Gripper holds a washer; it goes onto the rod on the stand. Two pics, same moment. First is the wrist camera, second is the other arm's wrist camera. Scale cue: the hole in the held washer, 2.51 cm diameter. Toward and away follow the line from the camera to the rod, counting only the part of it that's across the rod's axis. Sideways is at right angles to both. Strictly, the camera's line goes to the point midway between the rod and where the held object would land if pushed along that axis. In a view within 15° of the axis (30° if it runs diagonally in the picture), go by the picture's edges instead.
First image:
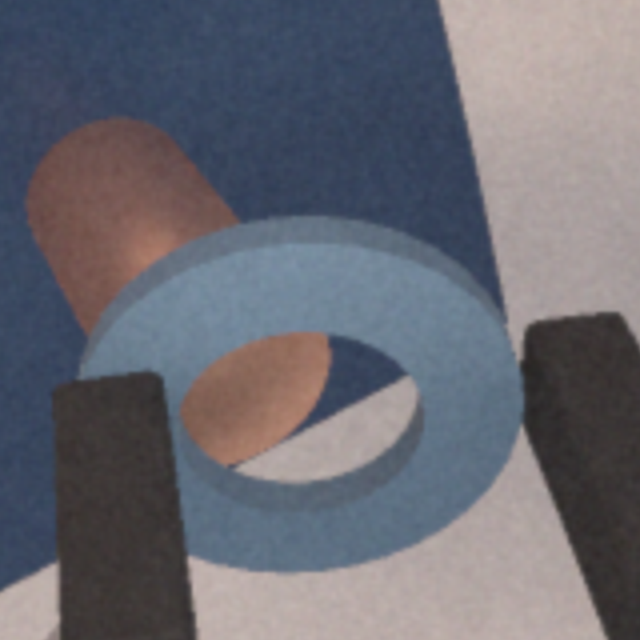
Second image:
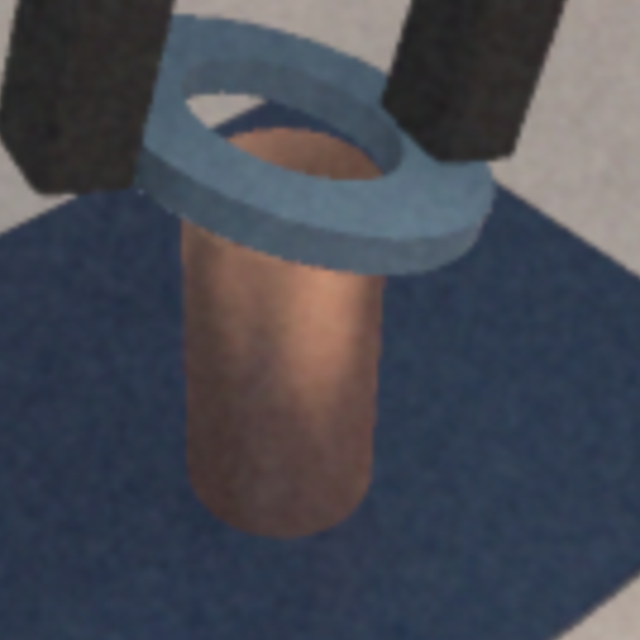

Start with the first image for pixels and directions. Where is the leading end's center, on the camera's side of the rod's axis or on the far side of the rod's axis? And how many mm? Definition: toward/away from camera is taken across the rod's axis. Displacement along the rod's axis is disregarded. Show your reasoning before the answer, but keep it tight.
The first image: leading end at x=298, y=397, rod at x=233, y=384
The second image: leading end at x=279, y=152, rod at x=284, y=192
Let g be the gap along the axis, d the offset away from the first image's camera, and s the offset to the right in the first image
s ≈ 5.0 mm
In the first image it looks 4.9 mm out along the axis: 0.68 g + 0.73 d - 0.02 s = 4.9
In the second image it looks -0.7 mm across the axis (right is positive): -0.78 d - 0.63 s = -0.7
Solving: g = 10.7 mm, d = -3.1 mm
Answer: camera's side, 3.1 mm
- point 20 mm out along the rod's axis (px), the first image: x=307, y=498
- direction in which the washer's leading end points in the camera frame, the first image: [0.00, -0.72, 0.70]
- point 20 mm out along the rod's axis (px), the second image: x=288, y=52
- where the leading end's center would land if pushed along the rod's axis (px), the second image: x=277, y=226
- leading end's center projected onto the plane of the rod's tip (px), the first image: x=258, y=341

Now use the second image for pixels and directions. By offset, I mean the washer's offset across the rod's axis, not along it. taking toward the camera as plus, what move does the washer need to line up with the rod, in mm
-5.9 mm

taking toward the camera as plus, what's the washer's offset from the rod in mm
+5.9 mm
